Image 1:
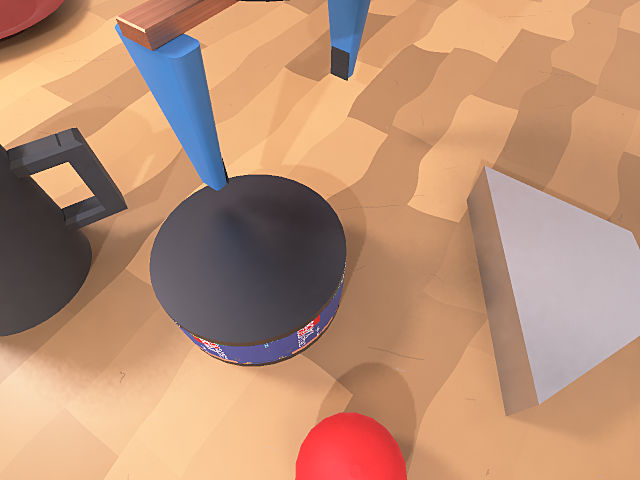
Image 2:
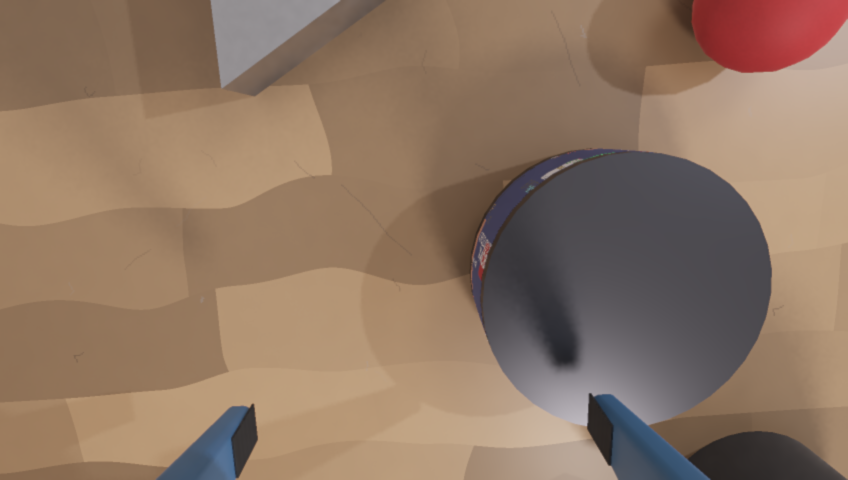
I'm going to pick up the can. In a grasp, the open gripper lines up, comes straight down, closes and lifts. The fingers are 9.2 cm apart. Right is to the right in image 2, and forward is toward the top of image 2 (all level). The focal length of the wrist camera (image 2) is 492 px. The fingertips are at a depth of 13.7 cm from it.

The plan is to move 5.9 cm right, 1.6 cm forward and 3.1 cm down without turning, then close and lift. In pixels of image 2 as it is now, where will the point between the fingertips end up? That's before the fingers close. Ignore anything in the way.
(599, 321)

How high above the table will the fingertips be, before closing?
1.7 cm

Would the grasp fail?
No
